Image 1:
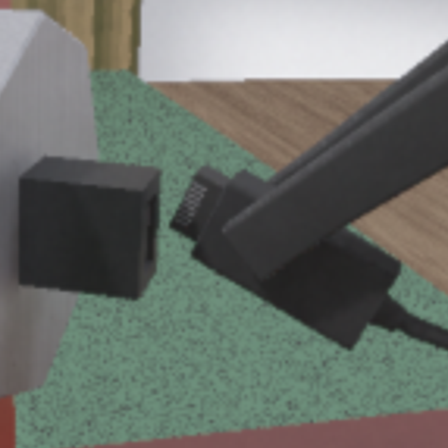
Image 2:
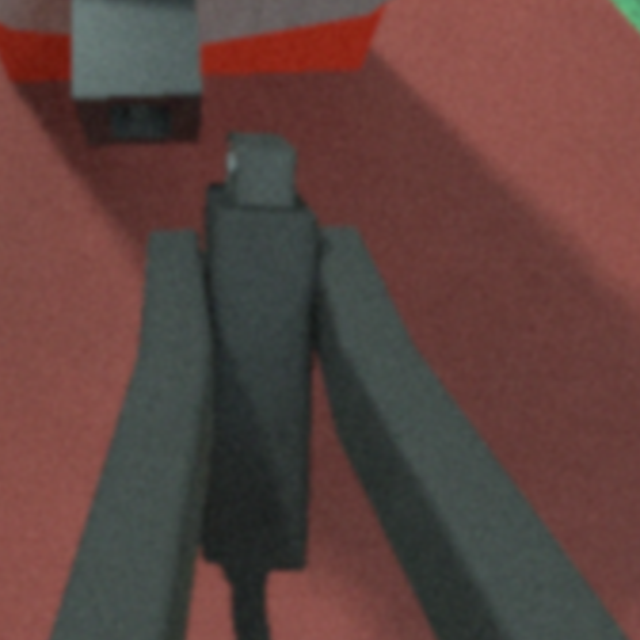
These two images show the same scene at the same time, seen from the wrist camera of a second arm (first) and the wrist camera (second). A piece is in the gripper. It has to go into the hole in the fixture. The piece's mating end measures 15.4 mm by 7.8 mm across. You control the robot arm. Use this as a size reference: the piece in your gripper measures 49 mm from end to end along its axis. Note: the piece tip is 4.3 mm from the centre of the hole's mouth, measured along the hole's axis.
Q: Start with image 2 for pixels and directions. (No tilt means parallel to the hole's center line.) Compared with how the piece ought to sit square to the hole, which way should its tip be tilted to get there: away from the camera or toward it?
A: Away from the camera
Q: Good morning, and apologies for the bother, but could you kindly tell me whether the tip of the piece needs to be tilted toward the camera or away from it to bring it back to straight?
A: Away
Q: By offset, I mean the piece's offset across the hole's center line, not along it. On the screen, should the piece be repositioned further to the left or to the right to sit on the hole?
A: It should be repositioned further to the left.
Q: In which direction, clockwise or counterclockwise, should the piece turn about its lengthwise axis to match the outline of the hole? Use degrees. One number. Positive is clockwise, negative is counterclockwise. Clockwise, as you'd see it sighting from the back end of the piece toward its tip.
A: -2
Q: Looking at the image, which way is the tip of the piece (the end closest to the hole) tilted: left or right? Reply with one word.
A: right
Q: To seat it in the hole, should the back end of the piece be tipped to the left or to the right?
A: right
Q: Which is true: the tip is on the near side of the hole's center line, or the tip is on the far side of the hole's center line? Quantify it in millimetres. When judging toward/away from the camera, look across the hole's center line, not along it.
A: near side, 3.6 mm
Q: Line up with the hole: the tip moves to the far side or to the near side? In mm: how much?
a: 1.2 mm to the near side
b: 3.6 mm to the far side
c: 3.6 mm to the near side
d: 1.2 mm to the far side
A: b
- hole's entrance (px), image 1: [150, 233]
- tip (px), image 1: [186, 195]
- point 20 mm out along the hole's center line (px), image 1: [242, 245]
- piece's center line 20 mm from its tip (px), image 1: [264, 240]
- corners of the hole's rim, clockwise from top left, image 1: [156, 191], [153, 261], [143, 275], [146, 203]
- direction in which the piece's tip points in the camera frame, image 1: [-0.85, -0.52, 0.05]
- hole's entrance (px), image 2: [140, 121]
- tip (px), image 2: [260, 140]
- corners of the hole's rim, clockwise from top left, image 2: [107, 105], [169, 103], [171, 135], [114, 137]
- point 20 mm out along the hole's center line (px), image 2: [145, 272]
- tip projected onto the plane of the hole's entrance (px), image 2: [257, 109]
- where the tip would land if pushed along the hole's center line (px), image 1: [168, 193]
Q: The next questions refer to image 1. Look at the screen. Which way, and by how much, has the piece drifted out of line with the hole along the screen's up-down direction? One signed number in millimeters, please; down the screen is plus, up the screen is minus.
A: -9.2 mm
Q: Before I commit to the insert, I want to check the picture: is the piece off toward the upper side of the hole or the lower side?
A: It's off toward the upper side in the picture.
